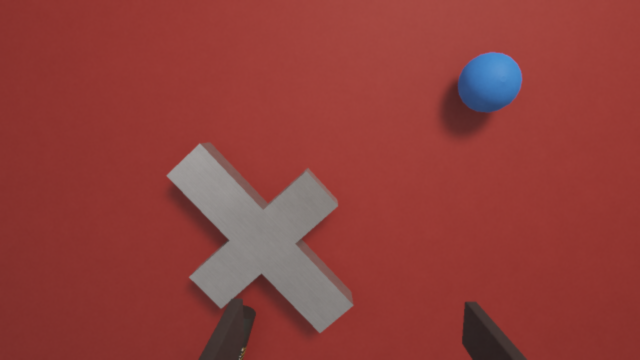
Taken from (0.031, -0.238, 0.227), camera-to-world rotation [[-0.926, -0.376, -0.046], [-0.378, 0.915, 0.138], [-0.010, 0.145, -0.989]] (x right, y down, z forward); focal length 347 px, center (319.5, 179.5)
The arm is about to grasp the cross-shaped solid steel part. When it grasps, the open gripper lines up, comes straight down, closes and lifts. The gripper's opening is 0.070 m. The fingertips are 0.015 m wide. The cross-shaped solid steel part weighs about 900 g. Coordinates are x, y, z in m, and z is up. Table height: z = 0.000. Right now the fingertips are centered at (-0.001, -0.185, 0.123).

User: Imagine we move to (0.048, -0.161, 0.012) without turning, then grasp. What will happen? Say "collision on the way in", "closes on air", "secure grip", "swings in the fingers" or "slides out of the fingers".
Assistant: collision on the way in

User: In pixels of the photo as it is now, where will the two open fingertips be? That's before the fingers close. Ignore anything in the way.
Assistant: (199, 229) and (308, 230)
